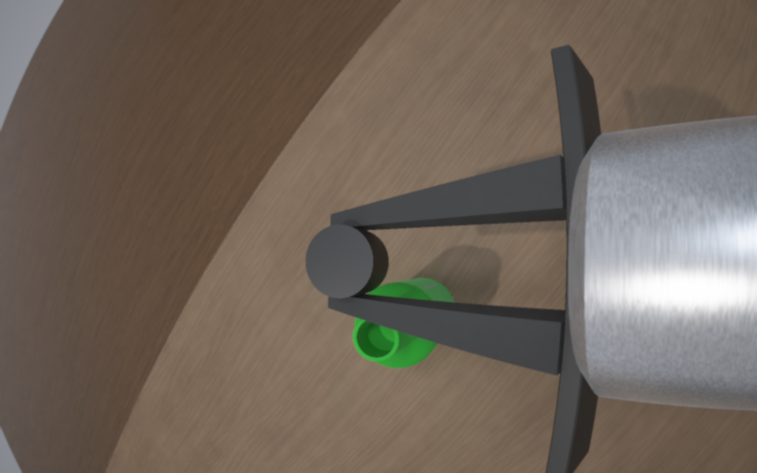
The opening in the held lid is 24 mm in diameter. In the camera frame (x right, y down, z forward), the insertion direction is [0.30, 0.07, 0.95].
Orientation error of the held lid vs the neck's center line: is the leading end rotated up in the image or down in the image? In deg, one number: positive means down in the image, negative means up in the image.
0
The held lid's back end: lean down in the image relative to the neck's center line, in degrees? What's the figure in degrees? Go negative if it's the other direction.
0
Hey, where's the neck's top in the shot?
(375, 338)
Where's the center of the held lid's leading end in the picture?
(357, 261)
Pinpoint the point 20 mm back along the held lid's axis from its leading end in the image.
(338, 261)
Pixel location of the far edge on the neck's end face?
(354, 343)
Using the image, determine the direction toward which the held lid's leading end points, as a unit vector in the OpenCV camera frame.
[0.30, 0.07, 0.95]
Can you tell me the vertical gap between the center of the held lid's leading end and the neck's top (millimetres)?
17.0 mm
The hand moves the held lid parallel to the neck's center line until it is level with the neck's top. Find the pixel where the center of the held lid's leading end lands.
(370, 262)
